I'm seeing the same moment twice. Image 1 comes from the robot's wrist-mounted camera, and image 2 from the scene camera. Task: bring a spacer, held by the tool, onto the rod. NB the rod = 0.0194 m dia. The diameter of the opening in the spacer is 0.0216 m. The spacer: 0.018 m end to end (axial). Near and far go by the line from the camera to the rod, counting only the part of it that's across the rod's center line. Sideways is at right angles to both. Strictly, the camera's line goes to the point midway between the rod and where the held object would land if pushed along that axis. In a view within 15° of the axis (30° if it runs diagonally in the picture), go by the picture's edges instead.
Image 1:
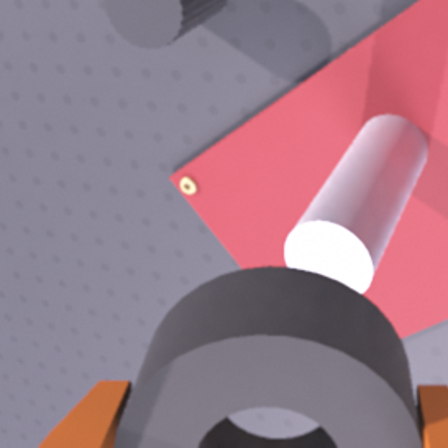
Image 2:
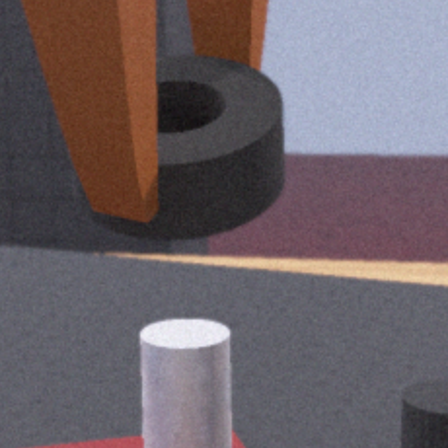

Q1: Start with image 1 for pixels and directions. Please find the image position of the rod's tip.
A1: (327, 261)
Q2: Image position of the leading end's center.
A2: (277, 384)
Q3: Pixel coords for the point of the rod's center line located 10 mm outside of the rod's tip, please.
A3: (310, 291)
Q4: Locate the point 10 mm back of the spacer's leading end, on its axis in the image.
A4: (272, 429)
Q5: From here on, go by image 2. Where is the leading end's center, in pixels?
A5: (179, 179)
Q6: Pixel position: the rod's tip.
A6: (185, 333)
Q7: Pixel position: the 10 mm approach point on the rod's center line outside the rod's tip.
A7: (183, 288)
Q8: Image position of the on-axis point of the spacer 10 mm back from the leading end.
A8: (175, 139)
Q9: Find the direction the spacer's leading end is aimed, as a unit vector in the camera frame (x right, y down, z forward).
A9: [0.08, 0.86, 0.50]
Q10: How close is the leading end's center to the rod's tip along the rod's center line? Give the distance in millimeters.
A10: 35.0 mm
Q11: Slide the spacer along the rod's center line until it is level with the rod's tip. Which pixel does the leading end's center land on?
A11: (183, 339)
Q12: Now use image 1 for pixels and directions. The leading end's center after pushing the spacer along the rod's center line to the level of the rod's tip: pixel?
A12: (344, 259)
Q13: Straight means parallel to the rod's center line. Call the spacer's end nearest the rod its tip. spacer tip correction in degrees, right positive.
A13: 15
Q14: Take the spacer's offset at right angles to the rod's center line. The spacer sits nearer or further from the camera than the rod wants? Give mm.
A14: Nearer, 2.8 mm.
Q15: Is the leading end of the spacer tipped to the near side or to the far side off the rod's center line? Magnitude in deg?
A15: 14° to the far side
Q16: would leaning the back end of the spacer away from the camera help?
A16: yes
